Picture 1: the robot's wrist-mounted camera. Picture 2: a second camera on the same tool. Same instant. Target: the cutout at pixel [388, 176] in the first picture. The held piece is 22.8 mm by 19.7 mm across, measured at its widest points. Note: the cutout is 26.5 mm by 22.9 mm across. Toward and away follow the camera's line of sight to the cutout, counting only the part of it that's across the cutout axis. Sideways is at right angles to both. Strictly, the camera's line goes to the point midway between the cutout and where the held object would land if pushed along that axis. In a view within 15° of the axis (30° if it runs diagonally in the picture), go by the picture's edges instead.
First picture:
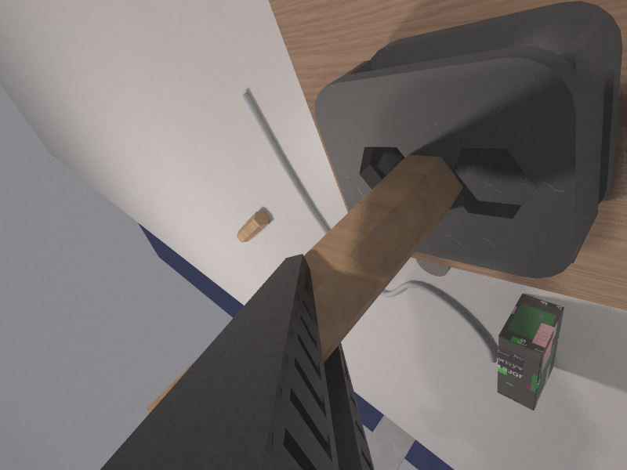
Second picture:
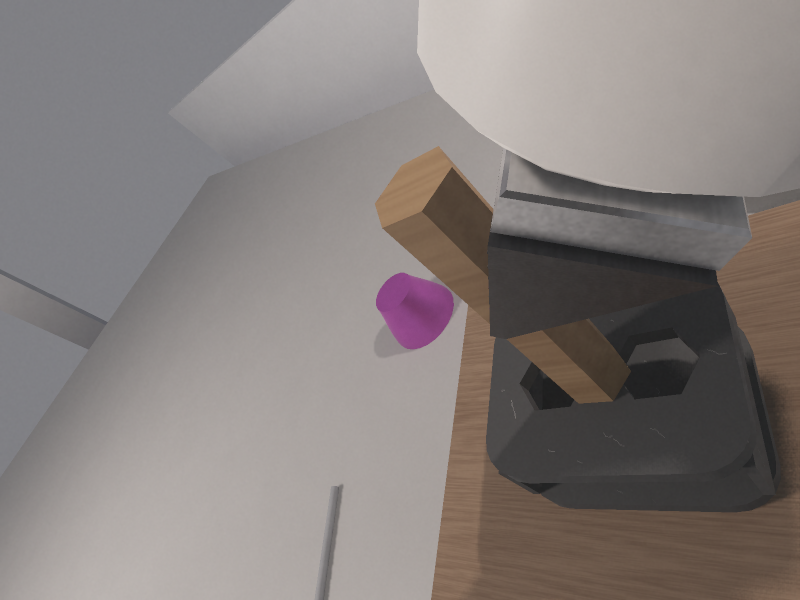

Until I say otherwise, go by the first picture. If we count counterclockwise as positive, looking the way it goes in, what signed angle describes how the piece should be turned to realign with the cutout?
3°
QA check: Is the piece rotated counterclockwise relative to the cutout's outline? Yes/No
No
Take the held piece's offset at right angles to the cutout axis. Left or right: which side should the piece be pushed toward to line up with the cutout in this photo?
left
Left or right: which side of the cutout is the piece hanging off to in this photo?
right
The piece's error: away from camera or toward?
Toward the camera.
